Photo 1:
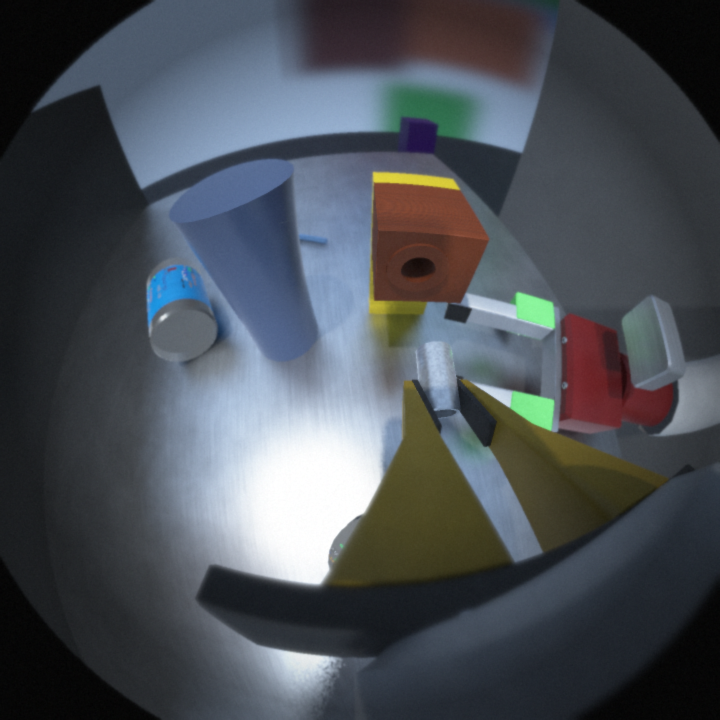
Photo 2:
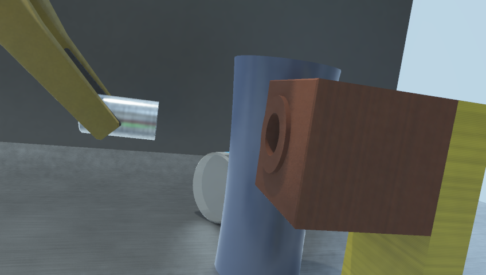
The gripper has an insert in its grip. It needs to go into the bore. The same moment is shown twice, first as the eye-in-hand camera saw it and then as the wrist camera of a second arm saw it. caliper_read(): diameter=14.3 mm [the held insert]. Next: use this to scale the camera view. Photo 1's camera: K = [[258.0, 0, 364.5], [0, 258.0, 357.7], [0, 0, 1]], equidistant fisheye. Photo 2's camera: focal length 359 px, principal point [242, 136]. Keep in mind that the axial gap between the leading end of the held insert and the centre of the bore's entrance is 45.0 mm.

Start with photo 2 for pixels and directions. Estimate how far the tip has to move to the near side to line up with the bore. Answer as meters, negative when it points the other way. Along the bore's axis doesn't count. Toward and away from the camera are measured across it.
0.000

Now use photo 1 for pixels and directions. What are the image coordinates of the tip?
[433, 350]

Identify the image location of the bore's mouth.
[418, 270]

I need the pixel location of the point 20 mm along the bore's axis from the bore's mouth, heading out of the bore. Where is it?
[424, 301]

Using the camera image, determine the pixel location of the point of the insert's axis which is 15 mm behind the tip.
[438, 386]

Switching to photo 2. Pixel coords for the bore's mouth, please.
[272, 134]

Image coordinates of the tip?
[156, 120]

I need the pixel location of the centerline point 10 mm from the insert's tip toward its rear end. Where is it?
[128, 117]

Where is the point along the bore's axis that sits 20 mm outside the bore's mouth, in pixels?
[222, 128]

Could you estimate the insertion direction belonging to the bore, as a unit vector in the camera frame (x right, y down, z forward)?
[0.97, 0.11, 0.23]

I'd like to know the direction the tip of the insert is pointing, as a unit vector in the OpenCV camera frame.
[0.97, 0.11, 0.22]

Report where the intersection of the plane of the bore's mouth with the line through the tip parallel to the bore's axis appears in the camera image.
[272, 134]

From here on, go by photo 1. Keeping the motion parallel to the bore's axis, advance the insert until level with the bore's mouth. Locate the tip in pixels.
[419, 270]
